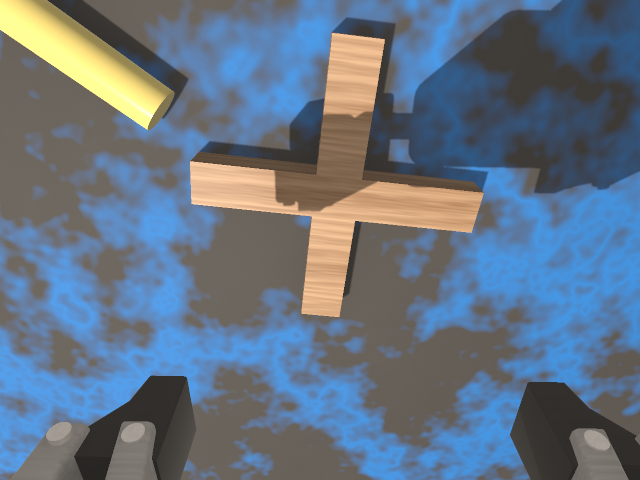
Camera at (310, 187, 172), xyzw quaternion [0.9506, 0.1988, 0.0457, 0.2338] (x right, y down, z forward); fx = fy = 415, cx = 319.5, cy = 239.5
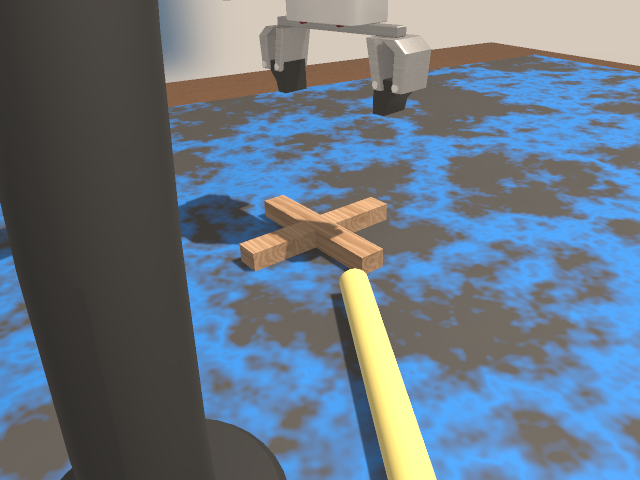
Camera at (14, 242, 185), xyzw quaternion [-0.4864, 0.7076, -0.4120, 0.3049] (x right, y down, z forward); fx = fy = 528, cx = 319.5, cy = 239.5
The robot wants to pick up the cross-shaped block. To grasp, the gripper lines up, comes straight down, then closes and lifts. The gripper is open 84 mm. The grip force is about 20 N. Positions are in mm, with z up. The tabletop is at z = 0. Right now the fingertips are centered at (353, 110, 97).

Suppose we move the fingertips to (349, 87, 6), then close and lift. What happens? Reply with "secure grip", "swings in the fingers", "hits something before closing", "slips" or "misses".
secure grip

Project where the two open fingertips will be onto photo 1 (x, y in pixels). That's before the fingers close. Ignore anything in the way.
(225, 276) and (402, 279)

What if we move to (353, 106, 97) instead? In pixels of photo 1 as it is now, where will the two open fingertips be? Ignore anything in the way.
(188, 414) and (509, 419)

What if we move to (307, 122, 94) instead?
(17, 303) and (378, 309)
